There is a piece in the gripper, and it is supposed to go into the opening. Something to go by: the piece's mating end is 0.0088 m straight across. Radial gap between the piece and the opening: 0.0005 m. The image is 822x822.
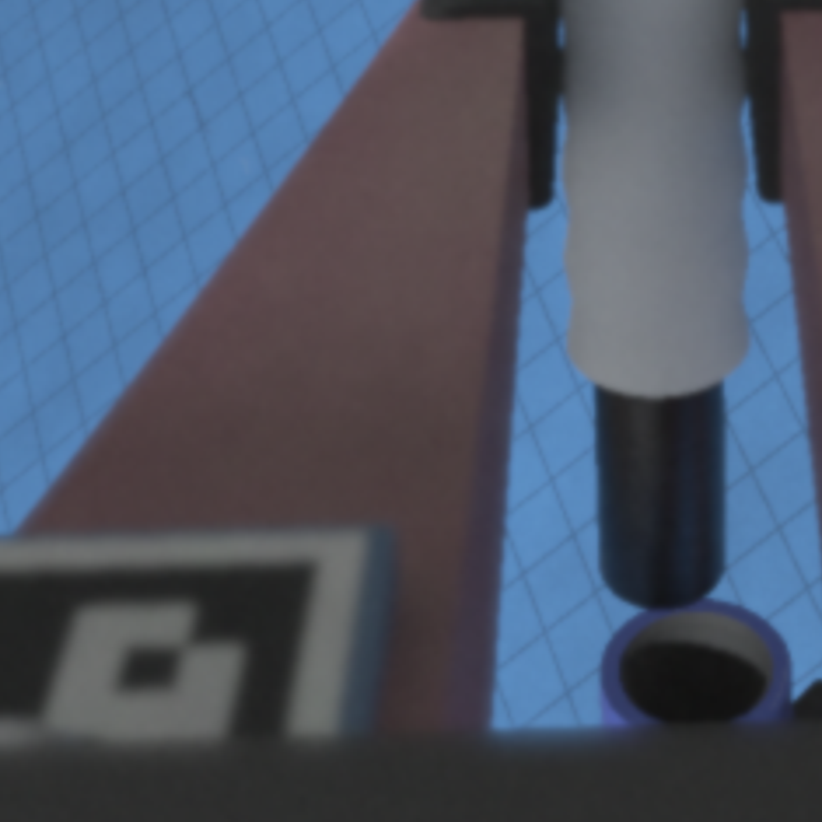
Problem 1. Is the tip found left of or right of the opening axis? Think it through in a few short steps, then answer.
Tip at (662, 567), opening at (696, 668)
Gap along the axis ≈ 7.5 mm
Pushed straight in, it lands at (664, 654)
Its miss has a component of 31.5 px left
Scale that way ≈ 14.41 px/mm
Offset = 31.5 / 14.41 = 2.2 mm
=> left
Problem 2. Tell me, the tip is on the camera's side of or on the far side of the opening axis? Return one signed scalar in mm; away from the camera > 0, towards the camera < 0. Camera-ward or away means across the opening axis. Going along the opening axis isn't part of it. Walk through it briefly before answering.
Tip at (662, 567), opening at (696, 668)
Gap along the axis ≈ 7.5 mm
Pushed straight in, it lands at (664, 654)
Its miss has a component of 14.8 px away from the camera
Scale that way ≈ 10.92 px/mm
Offset = 14.8 / 10.92 = 1.4 mm
=> 1.4
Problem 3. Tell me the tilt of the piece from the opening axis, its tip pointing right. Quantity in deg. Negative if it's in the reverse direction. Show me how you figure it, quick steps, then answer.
Tip at (662, 567)
30 mm back along its center line: (655, 181)
If it were straight, that would be at (654, 190)
The difference has a component of 1.1 px right
At about 15.47 px/mm, that's 1.1 / 15.47 = 0.1 mm
Its tail end leans asin(0.1 / 30) = 0° that way
=> 0
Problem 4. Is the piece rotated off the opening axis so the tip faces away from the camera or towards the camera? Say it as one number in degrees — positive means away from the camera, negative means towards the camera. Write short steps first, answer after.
If it were straight, the piece would be seen about 48° from end-on
It's seen about 50° from end-on
Its tail end leans 50 - 48 = 2° away from the camera, so its tip points towards the camera
=> -2
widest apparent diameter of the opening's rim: 141 px
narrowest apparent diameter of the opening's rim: 107 px
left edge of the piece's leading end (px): (601, 568)
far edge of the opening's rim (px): (694, 616)
